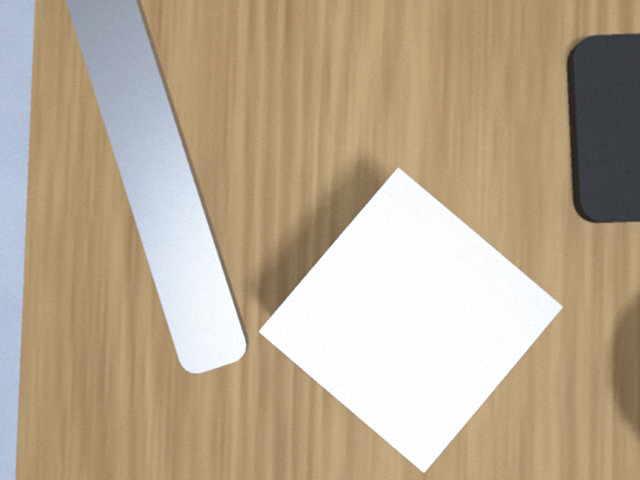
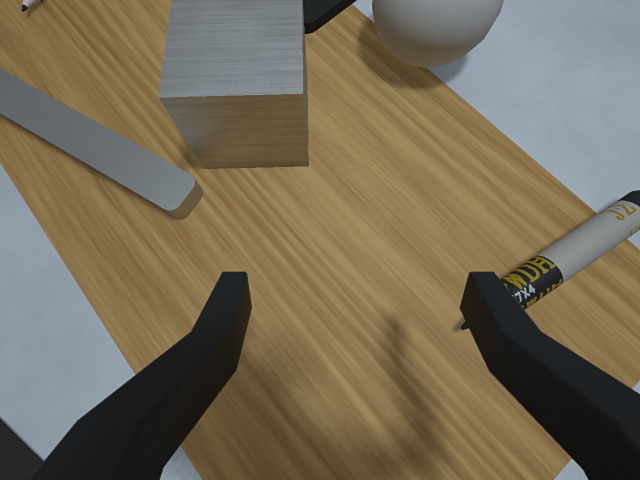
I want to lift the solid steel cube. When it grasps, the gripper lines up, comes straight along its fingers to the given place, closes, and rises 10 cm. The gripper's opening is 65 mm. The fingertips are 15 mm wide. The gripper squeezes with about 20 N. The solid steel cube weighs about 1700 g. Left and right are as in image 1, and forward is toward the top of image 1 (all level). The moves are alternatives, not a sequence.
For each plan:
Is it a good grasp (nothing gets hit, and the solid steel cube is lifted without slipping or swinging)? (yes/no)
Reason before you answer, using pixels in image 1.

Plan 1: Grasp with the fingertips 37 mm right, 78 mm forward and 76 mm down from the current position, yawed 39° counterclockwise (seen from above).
Open fingertips: (292, 415) and (475, 426)
Their height above the table: -2 mm
Way in: a finger hits the table at (271, 452).
Answer: no

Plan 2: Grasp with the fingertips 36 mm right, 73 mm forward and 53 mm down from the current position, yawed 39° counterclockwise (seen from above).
Open fingertips: (287, 441) and (486, 452)
Their height above the table: 21 mm
Way in: clear.
The fingers overlap it by 3 mm from their tips.
They meet a corner or a slope.
That's too steep for friction to hold.
Answer: no
